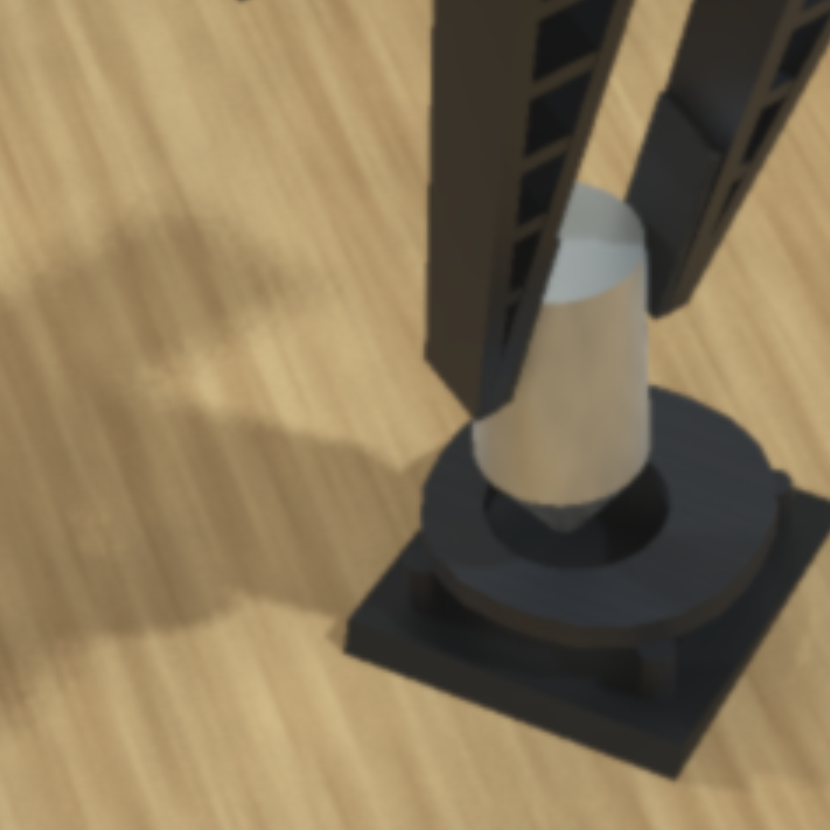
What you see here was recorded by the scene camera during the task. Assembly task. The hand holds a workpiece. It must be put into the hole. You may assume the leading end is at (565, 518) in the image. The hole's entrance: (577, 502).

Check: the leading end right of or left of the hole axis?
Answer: left

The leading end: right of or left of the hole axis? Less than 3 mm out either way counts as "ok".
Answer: ok

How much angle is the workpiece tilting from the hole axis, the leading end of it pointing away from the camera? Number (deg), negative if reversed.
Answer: 0

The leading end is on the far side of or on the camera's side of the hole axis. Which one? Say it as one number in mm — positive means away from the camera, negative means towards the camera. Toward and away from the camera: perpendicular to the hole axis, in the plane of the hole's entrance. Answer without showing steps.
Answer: -5

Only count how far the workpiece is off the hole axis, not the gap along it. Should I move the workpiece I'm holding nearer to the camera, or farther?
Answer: I should move it farther.

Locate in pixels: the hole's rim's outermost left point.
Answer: (483, 506)

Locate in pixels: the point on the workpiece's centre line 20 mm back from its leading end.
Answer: (559, 402)

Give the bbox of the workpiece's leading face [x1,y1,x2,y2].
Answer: [547, 505, 583, 531]

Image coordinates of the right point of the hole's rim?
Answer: (670, 499)

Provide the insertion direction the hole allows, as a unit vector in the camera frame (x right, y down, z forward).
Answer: [-0.03, 0.62, 0.78]

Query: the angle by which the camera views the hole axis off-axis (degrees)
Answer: 45

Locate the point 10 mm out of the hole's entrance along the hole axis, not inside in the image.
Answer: (574, 445)

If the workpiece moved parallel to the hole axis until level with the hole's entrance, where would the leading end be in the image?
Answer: (566, 530)
